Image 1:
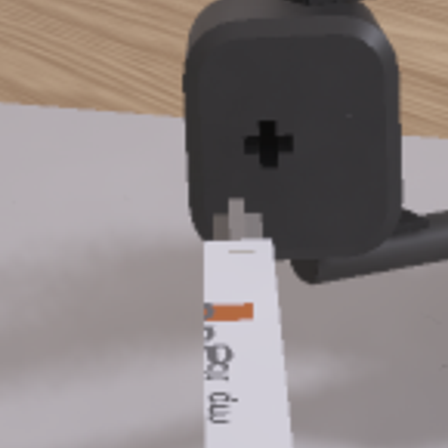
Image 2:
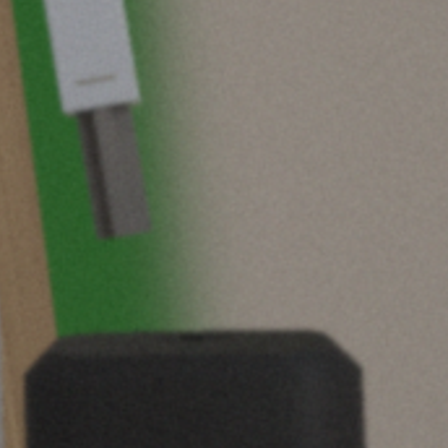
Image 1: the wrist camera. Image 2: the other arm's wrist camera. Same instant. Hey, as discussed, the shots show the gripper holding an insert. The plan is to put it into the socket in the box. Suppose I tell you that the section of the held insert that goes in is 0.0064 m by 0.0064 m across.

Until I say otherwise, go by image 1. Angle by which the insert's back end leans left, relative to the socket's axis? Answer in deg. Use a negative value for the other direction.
-1

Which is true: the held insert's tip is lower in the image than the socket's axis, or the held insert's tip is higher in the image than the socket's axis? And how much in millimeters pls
lower, 7.6 mm

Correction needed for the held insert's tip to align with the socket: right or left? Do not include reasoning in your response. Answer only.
right

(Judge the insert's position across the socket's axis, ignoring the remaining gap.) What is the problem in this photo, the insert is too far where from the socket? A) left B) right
A

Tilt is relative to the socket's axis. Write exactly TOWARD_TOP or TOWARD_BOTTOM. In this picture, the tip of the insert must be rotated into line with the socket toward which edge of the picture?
TOWARD_BOTTOM

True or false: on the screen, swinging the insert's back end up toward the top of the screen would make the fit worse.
False
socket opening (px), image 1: (268, 144)
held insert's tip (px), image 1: (237, 220)
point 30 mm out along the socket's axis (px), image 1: (274, 203)
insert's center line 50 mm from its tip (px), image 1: (247, 428)
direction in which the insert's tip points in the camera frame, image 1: [0.03, -0.31, 0.95]
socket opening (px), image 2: (191, 338)
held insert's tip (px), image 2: (124, 235)
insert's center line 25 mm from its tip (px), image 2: (88, 25)
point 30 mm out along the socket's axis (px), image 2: (183, 69)
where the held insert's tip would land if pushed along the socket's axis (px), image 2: (127, 335)
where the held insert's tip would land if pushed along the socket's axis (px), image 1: (236, 197)
